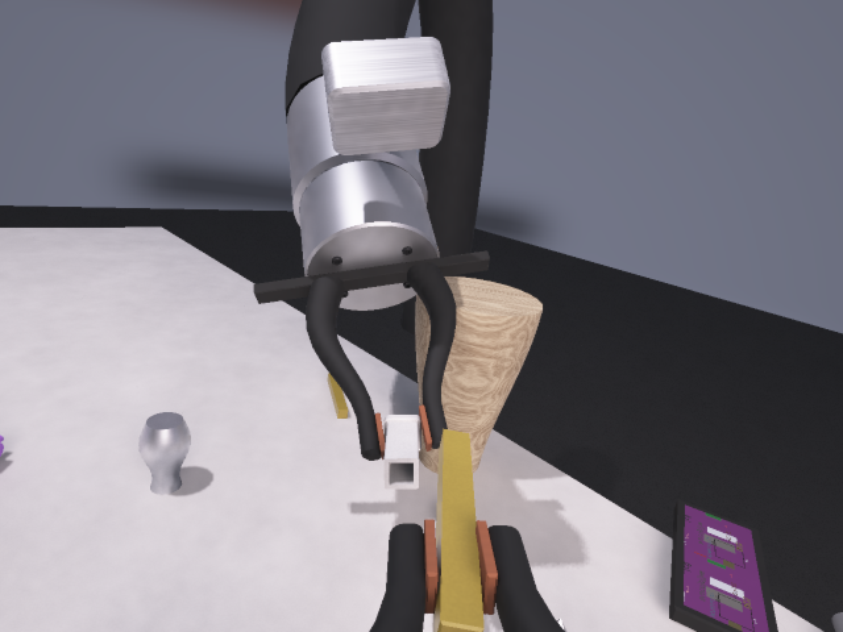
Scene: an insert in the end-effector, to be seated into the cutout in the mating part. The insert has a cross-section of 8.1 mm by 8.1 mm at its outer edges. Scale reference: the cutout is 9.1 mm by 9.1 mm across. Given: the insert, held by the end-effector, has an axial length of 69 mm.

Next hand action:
Tilt the insert's tail end 4° to the right and 2° nearer to the camera, pivoting on its tip. Twist it 10° anticlockwise, as seen from its tail end. Shift the insert 18 mm to the left and 25 mm further from the camera. Then slide it straight in.
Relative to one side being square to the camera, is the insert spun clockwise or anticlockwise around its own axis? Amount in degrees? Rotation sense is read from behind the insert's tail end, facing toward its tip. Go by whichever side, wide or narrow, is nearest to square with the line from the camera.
clockwise, 12°
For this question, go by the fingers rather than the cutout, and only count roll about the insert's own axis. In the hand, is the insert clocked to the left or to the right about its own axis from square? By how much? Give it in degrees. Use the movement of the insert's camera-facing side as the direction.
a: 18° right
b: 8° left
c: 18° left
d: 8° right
d
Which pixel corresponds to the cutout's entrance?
(401, 473)
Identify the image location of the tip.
(453, 441)
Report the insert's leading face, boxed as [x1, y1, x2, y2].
[440, 429, 467, 453]
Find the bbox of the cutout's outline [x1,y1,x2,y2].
[388, 462, 413, 484]
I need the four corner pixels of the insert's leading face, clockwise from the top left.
(444, 429), (467, 433), (463, 453), (440, 449)
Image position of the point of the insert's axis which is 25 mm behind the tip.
(454, 492)
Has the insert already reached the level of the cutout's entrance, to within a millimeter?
no
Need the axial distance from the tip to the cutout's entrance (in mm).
23 mm
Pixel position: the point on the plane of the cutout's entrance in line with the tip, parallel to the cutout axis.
(448, 409)
